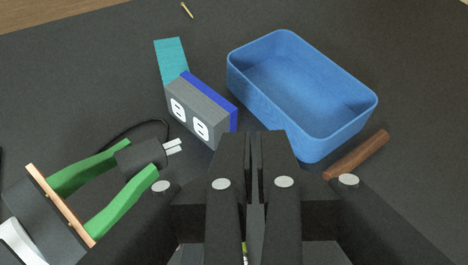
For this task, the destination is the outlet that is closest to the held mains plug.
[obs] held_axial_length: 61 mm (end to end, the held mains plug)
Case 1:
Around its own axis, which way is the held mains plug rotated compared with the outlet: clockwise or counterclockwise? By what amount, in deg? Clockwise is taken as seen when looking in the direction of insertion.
Hard to tell from this view: probably between 9° clockwise and 24° counterclockwise. I'd look again from closer, or from another side.
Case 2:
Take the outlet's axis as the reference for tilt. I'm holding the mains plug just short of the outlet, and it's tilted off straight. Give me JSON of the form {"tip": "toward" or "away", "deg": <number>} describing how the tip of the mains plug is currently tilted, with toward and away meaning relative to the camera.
{"tip": "toward", "deg": 5}
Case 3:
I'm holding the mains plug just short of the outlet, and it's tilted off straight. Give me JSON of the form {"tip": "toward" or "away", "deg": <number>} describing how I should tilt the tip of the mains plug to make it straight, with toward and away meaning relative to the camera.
{"tip": "away", "deg": 5}
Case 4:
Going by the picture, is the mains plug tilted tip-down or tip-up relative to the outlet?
tip-down
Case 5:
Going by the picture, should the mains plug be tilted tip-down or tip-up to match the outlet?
tip-up
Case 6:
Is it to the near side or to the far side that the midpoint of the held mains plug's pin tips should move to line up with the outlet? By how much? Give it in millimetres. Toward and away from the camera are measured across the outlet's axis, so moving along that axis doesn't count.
Can't tell exactly from this view: probably between 8.0 mm to the near side and 4.0 mm to the far side. I'd look again from closer, or from another side.
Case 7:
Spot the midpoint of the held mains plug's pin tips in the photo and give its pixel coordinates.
[180, 144]
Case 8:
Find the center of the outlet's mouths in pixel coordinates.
[200, 129]
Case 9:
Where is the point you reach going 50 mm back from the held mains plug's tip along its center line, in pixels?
[131, 164]
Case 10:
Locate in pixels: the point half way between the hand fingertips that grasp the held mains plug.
[142, 156]
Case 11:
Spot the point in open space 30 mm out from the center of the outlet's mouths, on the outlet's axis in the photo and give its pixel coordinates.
[178, 146]
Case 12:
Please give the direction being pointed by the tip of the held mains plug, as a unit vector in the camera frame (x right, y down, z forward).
[0.85, -0.36, 0.38]
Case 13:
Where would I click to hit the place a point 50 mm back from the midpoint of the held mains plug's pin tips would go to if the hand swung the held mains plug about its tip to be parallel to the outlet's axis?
[139, 176]
